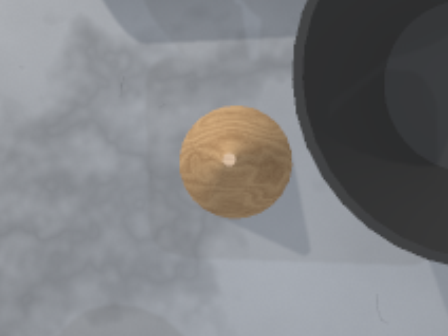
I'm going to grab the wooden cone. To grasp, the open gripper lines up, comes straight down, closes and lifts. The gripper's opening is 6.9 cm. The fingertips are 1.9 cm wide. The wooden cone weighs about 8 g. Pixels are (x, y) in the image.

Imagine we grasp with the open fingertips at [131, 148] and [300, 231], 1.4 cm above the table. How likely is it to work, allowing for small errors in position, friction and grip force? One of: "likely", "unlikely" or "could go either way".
could go either way
